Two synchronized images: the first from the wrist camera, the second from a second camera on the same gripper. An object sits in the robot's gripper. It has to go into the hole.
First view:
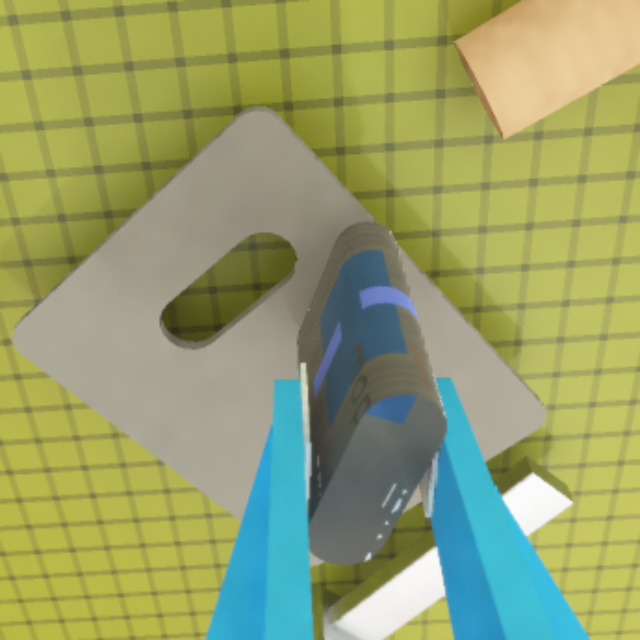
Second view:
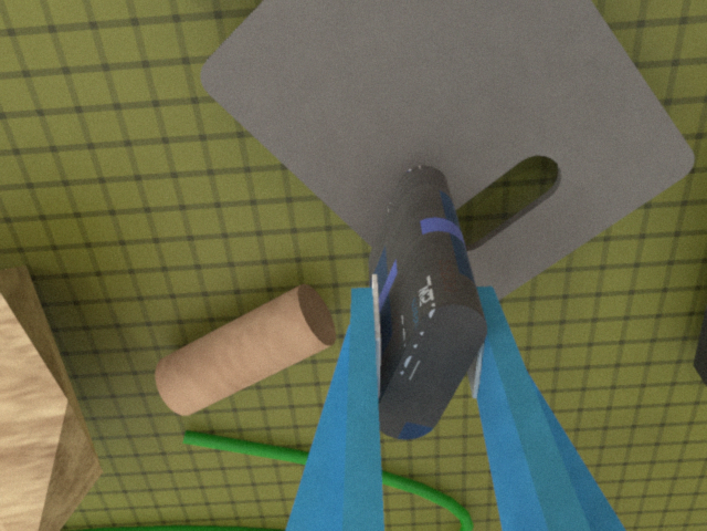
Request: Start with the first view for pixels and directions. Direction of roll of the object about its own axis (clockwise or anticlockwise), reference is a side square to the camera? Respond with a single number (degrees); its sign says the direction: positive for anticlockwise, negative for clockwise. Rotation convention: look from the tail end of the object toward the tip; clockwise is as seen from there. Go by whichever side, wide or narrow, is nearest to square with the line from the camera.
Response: -28.0
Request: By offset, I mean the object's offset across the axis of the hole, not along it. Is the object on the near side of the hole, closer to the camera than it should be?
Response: Yes
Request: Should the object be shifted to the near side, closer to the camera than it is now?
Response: No
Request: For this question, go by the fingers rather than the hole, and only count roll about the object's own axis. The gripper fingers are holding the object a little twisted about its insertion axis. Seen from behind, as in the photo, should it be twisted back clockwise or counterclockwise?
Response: Counterclockwise
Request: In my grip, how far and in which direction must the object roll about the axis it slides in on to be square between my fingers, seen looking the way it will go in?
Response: 19.1° counterclockwise
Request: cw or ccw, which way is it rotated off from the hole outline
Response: ccw
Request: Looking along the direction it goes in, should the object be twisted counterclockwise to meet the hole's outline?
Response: No.
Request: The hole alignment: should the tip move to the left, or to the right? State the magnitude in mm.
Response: 21.8 mm left
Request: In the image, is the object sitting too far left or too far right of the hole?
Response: Right
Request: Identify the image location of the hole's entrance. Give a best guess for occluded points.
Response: x=226, y=293
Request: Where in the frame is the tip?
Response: x=345, y=296
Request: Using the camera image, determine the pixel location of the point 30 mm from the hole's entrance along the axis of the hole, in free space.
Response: x=216, y=388
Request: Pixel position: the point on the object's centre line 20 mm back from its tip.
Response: x=354, y=359
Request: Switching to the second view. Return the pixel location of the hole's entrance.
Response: x=499, y=205
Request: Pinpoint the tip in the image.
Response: x=406, y=225
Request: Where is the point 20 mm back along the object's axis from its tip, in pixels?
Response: x=413, y=275
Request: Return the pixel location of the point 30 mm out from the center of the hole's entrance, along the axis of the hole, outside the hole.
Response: x=529, y=280
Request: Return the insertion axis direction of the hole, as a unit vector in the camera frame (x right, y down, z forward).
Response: [-0.01, -0.55, 0.84]
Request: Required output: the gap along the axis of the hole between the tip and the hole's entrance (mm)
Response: 5.2
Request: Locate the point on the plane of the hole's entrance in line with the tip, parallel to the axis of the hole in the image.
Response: x=405, y=214
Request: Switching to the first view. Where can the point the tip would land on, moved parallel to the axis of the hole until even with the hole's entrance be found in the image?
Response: x=343, y=283
